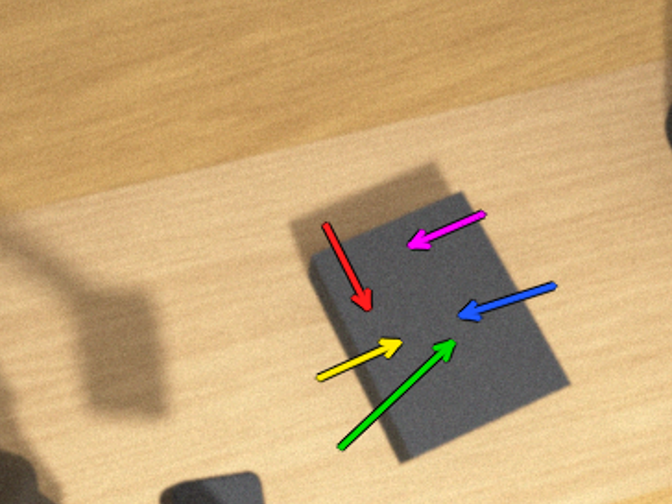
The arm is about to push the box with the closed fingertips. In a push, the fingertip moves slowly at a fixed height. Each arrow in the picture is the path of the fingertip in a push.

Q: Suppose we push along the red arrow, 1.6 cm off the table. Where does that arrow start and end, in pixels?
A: From [325, 225] to [367, 307]

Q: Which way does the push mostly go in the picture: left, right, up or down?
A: down

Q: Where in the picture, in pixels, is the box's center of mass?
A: [431, 327]

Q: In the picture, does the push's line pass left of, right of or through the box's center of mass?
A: Left of it

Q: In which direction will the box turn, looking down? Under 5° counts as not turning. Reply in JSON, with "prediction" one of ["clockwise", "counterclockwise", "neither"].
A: {"prediction": "counterclockwise"}
